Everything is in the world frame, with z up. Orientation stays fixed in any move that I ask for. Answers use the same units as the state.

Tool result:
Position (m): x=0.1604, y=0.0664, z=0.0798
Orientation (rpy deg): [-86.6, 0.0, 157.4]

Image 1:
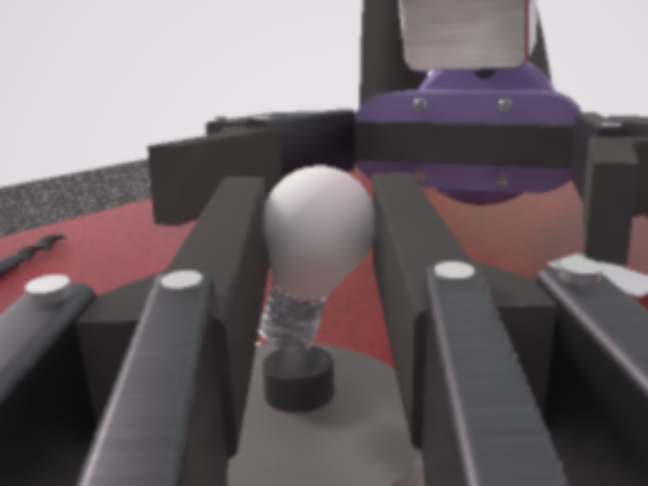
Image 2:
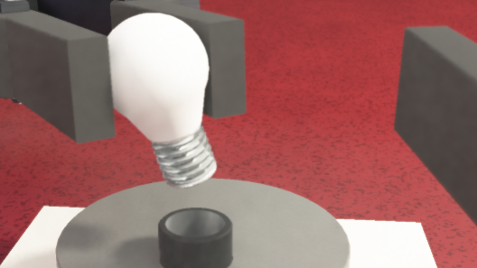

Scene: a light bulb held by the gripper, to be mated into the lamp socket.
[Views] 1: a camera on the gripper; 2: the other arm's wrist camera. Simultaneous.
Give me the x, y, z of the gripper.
x=0.1604, y=0.0664, z=0.0798
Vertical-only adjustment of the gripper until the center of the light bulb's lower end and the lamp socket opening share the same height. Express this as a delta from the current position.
x=0.0000, y=0.0000, z=-0.0088
